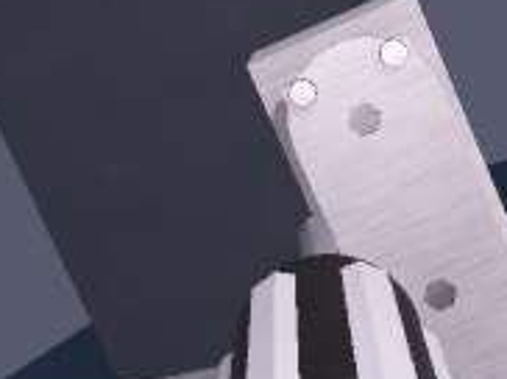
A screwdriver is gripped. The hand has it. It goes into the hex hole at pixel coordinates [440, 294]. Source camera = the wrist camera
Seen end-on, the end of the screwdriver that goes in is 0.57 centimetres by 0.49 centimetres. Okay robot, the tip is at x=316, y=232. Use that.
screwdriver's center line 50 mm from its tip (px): x=325, y=319
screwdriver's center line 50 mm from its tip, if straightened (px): x=318, y=303
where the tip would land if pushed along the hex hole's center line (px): x=314, y=191
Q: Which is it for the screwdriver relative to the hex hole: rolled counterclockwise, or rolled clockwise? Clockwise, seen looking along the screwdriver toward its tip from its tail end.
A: clockwise
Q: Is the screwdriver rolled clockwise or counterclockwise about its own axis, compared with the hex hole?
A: clockwise
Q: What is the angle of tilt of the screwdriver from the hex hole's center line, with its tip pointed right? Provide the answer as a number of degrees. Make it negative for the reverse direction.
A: -1
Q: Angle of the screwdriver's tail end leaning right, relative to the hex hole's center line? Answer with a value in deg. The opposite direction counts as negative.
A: 1
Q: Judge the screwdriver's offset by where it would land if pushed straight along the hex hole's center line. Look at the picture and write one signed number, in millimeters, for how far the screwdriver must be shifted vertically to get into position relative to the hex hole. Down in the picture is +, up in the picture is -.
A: +19.5 mm
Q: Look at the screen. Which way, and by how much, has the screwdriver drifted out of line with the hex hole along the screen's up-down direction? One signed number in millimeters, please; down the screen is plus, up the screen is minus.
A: -19.5 mm
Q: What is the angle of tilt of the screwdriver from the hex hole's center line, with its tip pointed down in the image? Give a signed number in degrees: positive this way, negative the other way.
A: -2
